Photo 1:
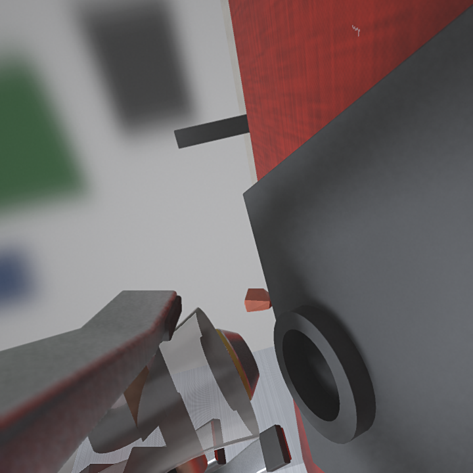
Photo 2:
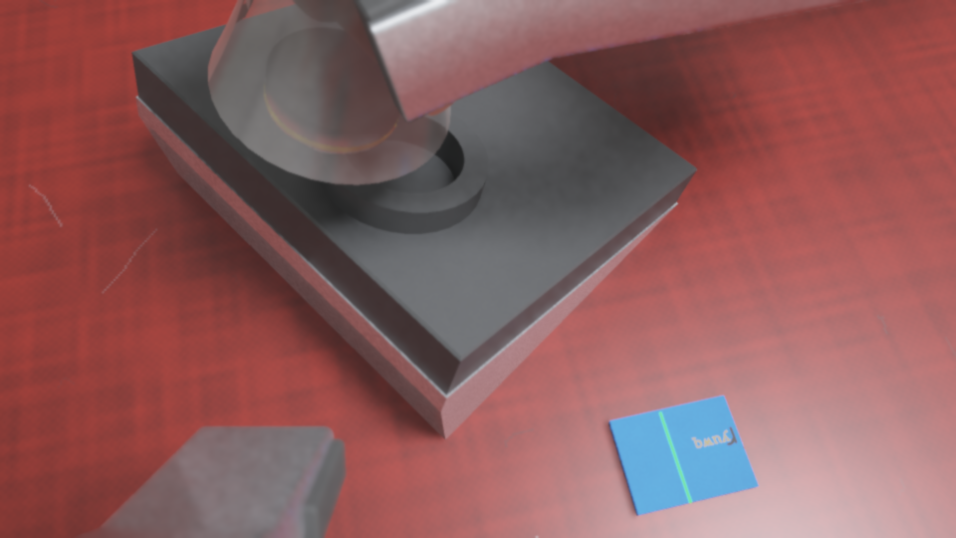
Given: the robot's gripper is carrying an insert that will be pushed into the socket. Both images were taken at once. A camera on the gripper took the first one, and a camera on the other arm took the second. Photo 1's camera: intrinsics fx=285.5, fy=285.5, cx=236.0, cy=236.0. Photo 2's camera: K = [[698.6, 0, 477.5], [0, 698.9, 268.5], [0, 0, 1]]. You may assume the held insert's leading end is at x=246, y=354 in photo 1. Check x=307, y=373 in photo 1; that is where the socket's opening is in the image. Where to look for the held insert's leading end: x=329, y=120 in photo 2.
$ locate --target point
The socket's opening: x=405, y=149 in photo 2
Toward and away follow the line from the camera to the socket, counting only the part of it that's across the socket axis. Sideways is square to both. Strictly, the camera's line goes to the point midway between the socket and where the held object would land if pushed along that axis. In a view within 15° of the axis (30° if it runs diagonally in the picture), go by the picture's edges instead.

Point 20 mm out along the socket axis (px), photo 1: x=254, y=398
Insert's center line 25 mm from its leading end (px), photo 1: x=185, y=390
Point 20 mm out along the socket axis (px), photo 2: x=419, y=80
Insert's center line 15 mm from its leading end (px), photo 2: x=339, y=68
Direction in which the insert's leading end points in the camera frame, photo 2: [-0.31, 0.50, 0.81]
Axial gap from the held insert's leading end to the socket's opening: 12.4 mm
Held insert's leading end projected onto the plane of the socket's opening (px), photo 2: x=324, y=163
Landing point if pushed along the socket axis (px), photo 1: x=274, y=343
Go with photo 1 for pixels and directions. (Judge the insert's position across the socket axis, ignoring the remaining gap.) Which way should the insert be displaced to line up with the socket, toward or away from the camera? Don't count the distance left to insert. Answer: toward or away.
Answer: toward
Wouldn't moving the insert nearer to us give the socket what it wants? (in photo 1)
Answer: Yes
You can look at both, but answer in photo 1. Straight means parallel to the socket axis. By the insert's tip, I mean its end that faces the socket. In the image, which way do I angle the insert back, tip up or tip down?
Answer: Tip down
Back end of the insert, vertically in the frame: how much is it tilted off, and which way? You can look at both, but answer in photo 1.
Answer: 7°, down
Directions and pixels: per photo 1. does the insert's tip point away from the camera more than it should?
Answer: no
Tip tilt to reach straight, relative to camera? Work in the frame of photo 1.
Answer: 6° away from the camera.
